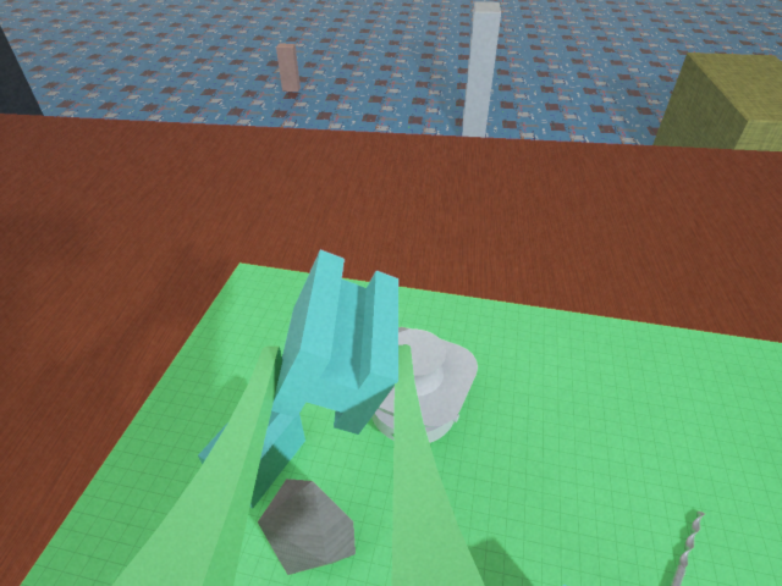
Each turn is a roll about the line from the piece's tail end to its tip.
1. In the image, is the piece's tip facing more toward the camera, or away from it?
Away
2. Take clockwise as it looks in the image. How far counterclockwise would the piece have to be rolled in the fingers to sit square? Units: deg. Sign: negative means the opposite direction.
27
